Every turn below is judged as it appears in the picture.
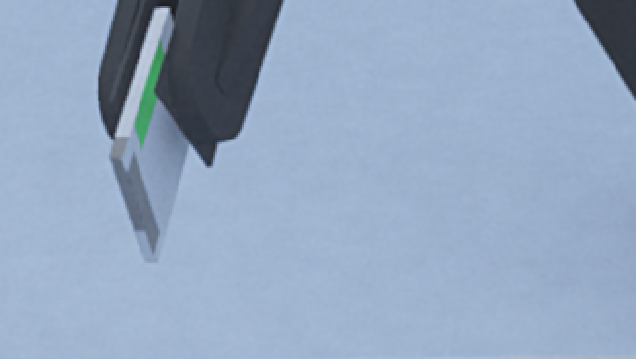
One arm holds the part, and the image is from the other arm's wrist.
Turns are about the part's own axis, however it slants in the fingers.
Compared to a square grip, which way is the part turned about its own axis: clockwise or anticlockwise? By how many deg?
clockwise, 17 degrees
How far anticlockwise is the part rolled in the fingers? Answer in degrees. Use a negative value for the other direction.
-17
